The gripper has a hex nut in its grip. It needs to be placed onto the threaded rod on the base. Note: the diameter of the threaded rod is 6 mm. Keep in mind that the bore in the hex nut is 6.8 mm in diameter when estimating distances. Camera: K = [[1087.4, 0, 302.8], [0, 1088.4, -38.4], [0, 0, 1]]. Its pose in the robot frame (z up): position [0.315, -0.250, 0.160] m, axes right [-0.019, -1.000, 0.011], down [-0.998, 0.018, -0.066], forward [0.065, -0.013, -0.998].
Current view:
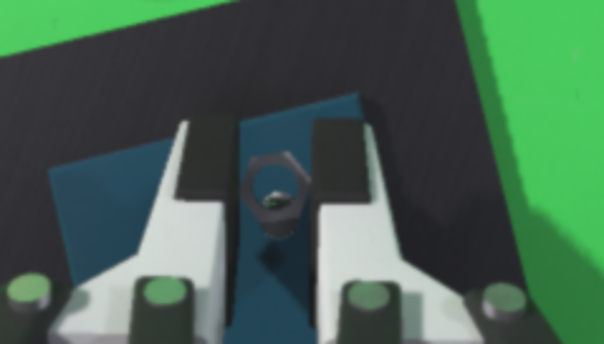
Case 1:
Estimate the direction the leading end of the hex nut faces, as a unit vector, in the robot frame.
[-0.11, 0.00, -0.99]

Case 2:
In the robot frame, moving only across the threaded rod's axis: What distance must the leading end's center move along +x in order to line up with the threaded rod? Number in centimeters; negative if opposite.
-0.56

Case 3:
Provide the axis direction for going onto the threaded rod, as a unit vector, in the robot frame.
[0.00, 0.00, -1.00]

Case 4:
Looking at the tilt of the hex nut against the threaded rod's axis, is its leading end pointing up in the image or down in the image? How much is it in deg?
Down, 6°

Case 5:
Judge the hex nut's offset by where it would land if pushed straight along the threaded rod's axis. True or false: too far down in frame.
False

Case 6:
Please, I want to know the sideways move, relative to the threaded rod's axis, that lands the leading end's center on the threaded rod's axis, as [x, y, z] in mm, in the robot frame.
[-5.6, -0.4, 0.0]
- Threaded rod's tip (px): (278, 220)
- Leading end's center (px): (275, 186)
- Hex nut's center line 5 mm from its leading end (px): (274, 187)
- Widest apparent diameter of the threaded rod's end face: 38 px
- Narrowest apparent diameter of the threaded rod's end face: 37 px
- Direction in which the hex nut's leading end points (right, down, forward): [-0.01, 0.17, 0.99]
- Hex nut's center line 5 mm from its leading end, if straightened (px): (274, 190)
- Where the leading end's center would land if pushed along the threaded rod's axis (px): (275, 183)
